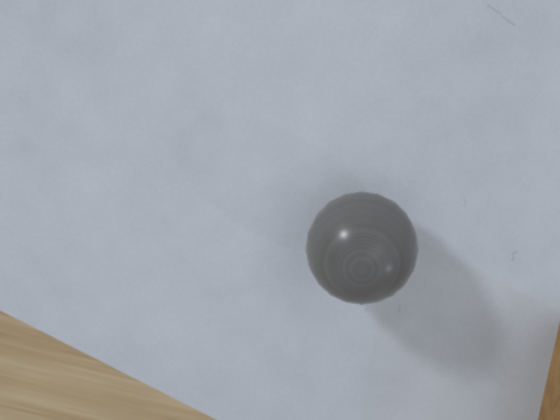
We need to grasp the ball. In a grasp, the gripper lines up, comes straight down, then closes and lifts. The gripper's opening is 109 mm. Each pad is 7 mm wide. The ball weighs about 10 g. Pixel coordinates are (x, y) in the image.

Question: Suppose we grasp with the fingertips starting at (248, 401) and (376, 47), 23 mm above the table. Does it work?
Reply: No
